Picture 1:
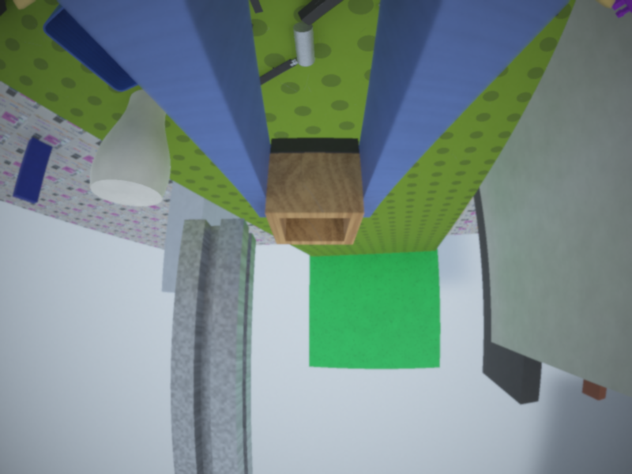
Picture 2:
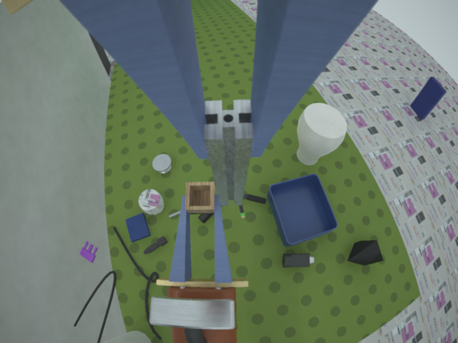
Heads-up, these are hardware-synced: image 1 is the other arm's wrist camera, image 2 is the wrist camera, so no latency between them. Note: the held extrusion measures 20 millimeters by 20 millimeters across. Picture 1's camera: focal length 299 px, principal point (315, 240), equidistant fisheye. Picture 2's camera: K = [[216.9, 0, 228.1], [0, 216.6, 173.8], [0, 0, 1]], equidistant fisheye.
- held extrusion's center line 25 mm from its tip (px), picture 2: (230, 188)
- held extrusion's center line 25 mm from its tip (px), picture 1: (215, 304)
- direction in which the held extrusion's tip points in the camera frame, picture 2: [0.02, 0.34, 0.94]
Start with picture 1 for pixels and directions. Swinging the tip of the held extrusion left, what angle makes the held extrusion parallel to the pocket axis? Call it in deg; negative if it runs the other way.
0
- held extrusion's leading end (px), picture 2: (231, 195)
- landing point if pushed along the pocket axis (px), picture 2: (231, 195)
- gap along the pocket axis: 0 mm
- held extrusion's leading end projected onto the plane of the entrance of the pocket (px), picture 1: (222, 230)
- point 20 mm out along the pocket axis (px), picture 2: (196, 190)
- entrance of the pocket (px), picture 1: (314, 230)
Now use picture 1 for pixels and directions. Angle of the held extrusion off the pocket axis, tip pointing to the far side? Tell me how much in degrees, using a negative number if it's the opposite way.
0
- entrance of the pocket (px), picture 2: (199, 195)
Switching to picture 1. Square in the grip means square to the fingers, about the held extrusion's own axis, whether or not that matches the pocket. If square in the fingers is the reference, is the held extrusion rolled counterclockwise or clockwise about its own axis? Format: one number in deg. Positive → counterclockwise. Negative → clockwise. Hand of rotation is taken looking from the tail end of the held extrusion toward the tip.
0
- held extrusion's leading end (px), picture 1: (222, 230)
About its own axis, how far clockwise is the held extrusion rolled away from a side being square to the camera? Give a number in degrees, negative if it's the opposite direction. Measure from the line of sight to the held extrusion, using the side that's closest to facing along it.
-19
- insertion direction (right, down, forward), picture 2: [0.02, 0.34, 0.94]
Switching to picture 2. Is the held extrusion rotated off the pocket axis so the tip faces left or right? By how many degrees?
0°
